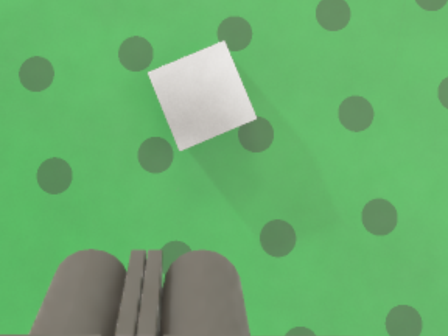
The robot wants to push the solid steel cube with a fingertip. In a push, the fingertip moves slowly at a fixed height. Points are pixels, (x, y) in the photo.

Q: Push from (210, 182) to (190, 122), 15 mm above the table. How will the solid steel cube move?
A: It slides, and turns clockwise by about 25° (seen from above).
